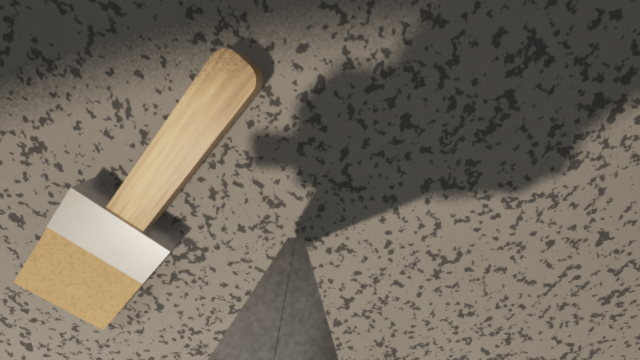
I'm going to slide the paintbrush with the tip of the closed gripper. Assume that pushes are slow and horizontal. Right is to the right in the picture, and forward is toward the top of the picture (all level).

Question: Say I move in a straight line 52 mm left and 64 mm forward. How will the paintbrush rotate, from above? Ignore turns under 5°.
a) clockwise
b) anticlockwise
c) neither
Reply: b
